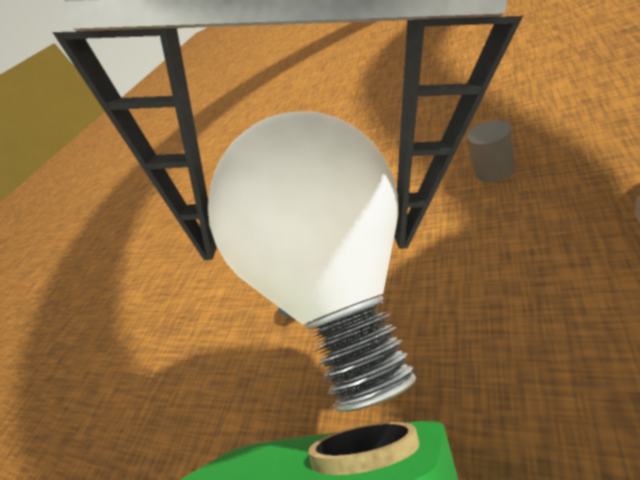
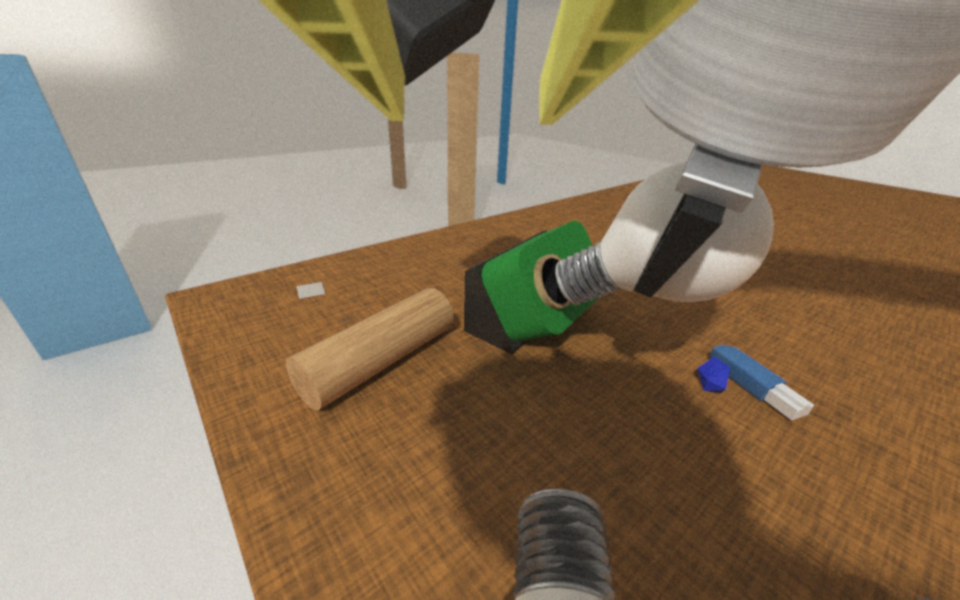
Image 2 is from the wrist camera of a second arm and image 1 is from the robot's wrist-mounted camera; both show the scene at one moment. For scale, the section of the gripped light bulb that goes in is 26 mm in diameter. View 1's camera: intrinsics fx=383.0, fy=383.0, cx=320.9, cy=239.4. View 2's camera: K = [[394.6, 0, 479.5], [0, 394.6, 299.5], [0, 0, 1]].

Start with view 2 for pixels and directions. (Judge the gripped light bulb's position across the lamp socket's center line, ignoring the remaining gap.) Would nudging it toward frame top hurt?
No
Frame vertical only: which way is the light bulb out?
Toward the bottom
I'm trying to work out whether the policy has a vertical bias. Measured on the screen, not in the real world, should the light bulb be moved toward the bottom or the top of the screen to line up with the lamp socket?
Top
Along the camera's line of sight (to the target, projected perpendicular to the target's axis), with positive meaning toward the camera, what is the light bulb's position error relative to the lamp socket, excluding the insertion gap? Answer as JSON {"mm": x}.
{"mm": 5.9}
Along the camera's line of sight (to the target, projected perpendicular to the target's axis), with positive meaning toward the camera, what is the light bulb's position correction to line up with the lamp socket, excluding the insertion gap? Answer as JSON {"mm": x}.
{"mm": -5.9}
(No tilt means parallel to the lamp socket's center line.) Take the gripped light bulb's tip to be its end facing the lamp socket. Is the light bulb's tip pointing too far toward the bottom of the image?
Yes
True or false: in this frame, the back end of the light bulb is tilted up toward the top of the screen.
True
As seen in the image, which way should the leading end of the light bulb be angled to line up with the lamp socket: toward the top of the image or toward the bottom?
top
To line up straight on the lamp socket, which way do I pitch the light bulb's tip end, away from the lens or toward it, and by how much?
Away from the lens, 7°
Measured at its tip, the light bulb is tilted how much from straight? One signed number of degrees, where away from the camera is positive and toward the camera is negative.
-7°
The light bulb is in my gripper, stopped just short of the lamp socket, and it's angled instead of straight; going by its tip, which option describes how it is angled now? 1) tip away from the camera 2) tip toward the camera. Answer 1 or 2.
2
